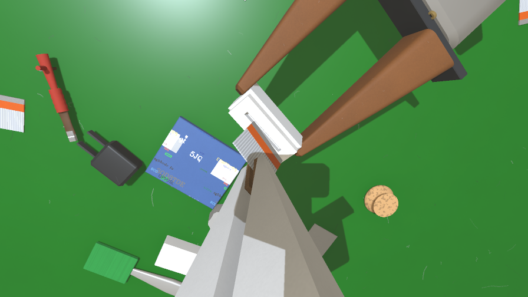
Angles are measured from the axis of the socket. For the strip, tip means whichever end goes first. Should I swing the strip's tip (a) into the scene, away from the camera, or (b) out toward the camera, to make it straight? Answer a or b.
a
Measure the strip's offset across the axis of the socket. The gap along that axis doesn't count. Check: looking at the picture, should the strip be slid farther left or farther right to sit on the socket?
Farther left
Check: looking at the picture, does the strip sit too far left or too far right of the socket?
Too far right
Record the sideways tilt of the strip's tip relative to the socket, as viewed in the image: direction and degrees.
Right, 9°
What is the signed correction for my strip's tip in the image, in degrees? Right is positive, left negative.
-9°
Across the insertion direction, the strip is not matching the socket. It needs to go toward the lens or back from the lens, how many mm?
Toward the lens, 3 mm.
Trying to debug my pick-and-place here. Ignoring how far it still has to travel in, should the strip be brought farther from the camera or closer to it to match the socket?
Closer
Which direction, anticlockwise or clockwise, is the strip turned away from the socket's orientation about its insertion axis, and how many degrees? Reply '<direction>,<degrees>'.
clockwise,4
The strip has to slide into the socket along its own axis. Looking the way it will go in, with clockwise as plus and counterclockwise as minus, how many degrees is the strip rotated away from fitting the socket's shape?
+4°
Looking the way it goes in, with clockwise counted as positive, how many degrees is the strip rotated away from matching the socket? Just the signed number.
+4
